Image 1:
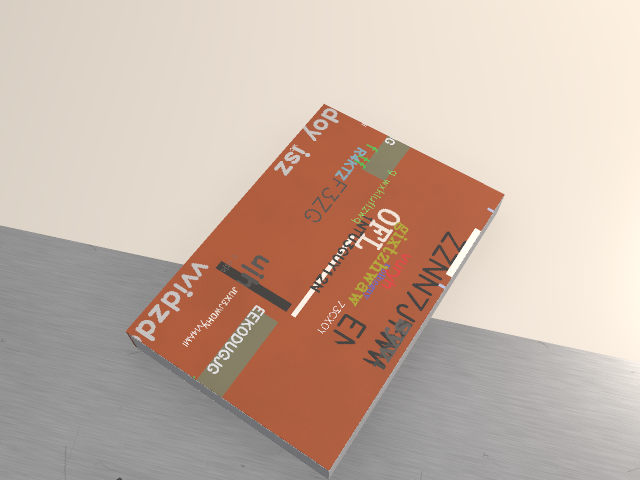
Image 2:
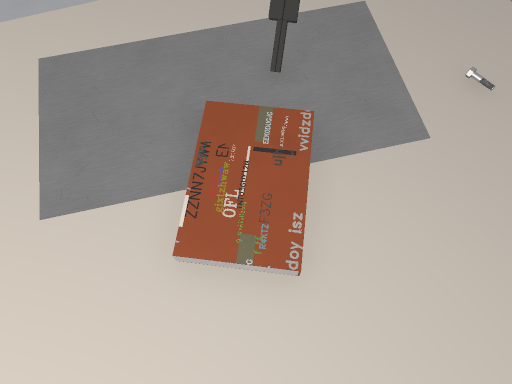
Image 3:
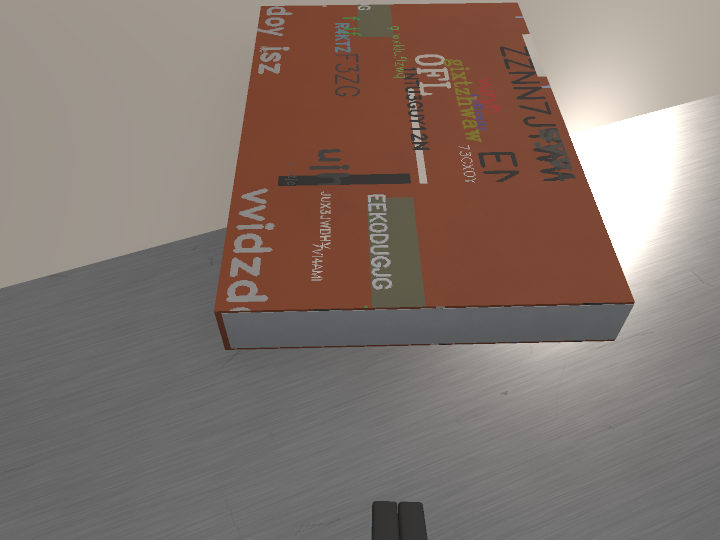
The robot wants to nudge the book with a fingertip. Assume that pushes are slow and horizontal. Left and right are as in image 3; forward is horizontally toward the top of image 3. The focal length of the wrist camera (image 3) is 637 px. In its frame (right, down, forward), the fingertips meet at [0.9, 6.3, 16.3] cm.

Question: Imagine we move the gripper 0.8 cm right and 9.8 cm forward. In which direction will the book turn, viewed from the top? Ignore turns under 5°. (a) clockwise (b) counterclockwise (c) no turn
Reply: c
